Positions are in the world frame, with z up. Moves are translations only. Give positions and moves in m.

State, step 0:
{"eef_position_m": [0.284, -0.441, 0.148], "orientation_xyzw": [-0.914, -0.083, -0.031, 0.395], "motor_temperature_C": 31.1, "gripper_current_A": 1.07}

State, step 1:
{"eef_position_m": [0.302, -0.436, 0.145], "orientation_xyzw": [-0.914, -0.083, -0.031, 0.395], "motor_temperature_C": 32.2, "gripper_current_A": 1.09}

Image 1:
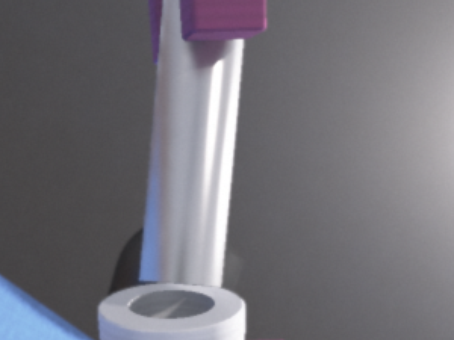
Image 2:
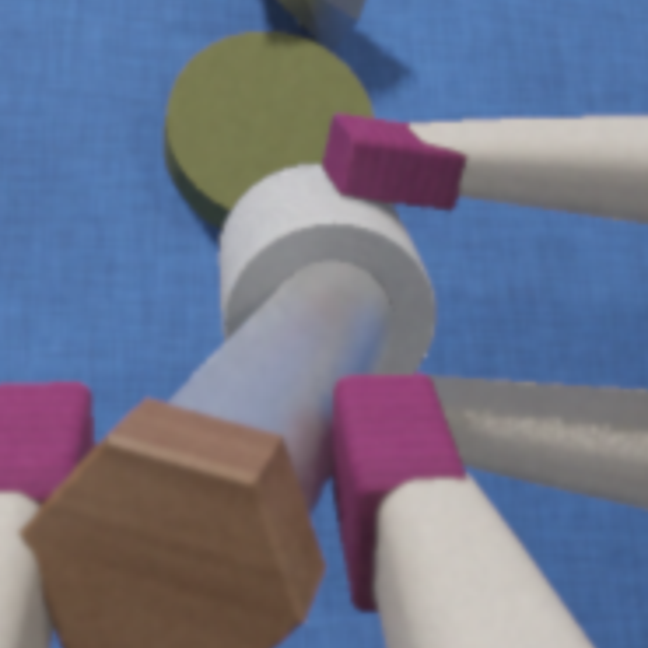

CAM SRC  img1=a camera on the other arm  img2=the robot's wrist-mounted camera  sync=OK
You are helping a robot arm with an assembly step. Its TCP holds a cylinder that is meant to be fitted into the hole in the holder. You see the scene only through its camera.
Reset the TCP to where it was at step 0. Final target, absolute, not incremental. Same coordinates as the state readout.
[0.284, -0.441, 0.148]
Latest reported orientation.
[-0.914, -0.083, -0.031, 0.395]
